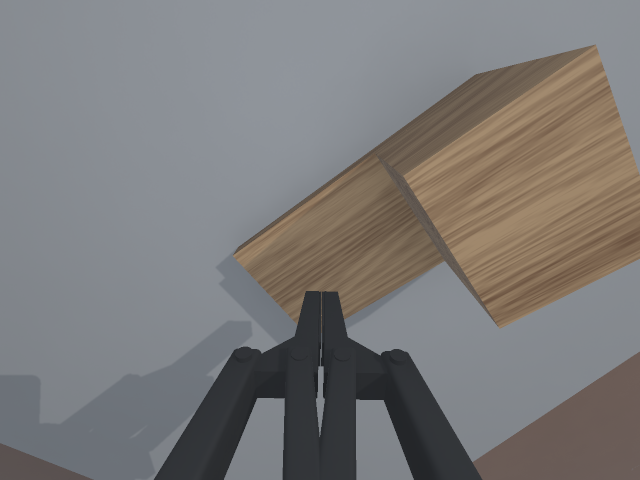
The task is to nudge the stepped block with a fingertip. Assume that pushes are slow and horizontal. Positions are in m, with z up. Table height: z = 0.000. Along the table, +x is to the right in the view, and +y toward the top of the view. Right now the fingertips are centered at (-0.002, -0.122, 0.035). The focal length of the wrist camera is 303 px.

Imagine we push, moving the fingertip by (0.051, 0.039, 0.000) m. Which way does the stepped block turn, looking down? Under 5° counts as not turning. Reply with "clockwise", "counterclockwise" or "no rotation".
no rotation
